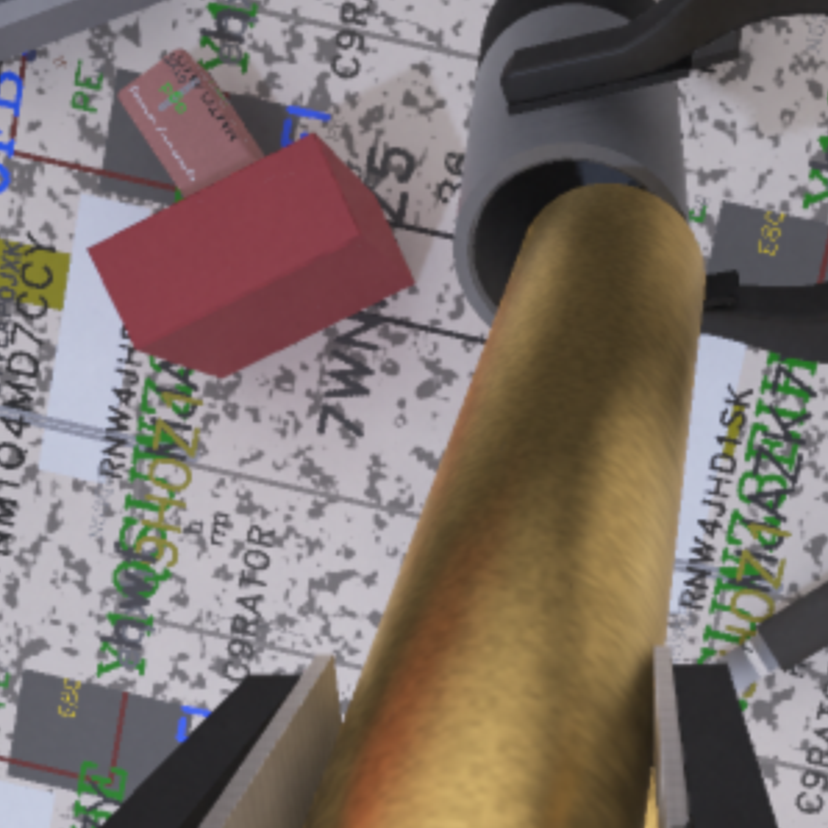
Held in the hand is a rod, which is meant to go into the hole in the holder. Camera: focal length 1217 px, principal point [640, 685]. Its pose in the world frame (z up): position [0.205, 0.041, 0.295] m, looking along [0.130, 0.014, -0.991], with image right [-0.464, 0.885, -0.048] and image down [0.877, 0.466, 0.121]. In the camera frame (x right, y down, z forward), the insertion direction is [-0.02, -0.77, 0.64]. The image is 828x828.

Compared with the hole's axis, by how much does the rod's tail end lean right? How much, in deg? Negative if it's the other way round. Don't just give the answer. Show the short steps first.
Tip at [613, 271]
50 mm back along its center line: [567, 466]
If it were straight, that would be at [617, 511]
The difference has a component of 50.4 px left
At about 8.81 px/mm, that's 50.4 / 8.81 = 5.7 mm
Its tail end leans asin(5.7 / 50) = 7° that way, so its tip points right
So: -7
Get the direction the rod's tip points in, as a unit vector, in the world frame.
[-0.54, -0.23, -0.81]
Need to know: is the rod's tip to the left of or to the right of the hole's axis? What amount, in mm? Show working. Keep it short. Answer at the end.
Tip at [613, 271], hole at [573, 259]
Gap along the axis ≈ 6.2 mm
Pushed straight in, it lands at [613, 247]
Its miss has a component of 39.8 px right
Scale that way ≈ 6.89 px/mm
Offset = 39.8 / 6.89 = 5.8 mm
So: 5.8 mm right
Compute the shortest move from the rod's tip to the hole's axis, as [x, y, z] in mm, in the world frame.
[4.0, -4.6, -0.9]
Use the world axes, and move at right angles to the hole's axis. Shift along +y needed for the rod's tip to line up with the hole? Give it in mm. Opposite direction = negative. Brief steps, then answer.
Move right ≈ -5.8 mm, along [-0.46, 0.89, -0.09]
Move to the far side ≈ 2.1 mm, along [0.67, 0.28, -0.69]
y: -5.8 × 0.89 + 2.1 × 0.28 = -4.6 mm
So: -4.6
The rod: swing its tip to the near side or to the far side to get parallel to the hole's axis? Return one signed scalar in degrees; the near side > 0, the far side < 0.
7
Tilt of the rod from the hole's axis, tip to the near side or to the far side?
Far side
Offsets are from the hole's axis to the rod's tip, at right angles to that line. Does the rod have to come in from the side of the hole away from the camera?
No
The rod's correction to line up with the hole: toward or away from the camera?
Away
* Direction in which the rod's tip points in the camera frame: [0.09, -0.68, 0.73]
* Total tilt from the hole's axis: 10°
